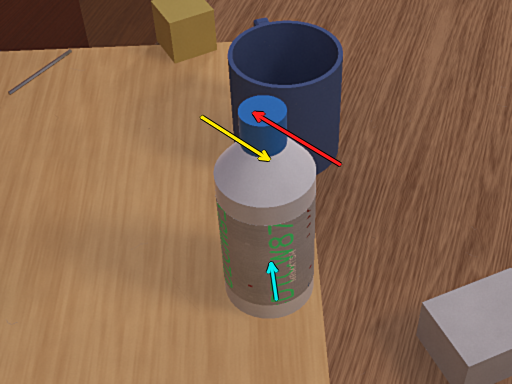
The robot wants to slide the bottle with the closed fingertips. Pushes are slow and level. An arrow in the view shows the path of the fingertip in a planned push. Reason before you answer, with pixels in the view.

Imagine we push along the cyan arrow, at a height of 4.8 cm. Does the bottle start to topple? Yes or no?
Center of mass: (266, 220)
Path: (276, 299) to (271, 263)
The push is 4.8 cm up, and the edge of the base is 3.1 cm past the center of mass.
Tipping takes table friction over about 0.6, and most tables have less.
Answer: No
